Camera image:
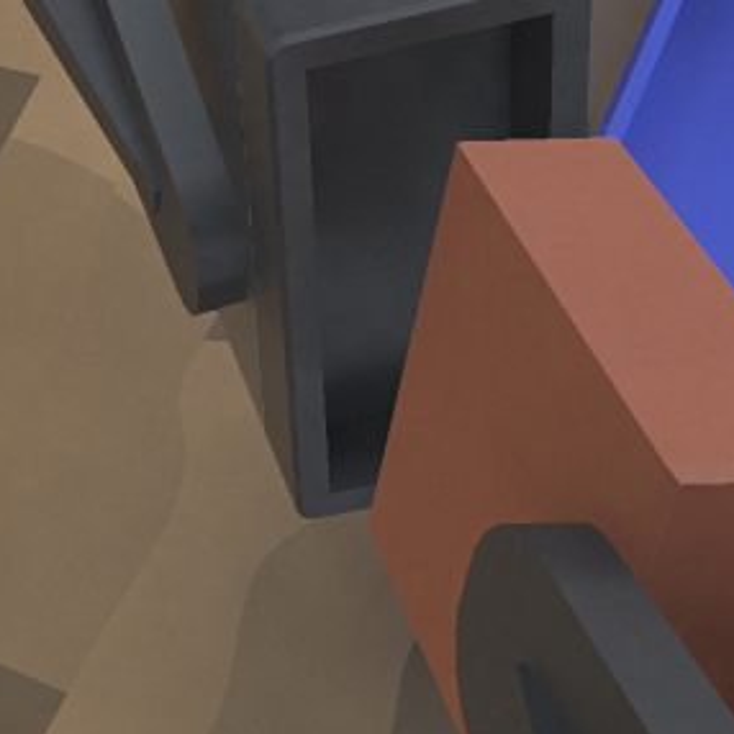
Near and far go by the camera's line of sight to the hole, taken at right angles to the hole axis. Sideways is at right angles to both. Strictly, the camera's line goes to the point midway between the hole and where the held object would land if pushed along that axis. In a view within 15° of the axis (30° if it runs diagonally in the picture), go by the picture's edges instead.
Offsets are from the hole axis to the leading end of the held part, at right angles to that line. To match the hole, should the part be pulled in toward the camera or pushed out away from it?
Pushed out
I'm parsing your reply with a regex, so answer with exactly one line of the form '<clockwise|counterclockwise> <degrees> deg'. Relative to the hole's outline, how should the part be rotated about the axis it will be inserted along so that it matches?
counterclockwise 12 deg
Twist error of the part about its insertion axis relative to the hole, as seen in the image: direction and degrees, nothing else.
clockwise 12°
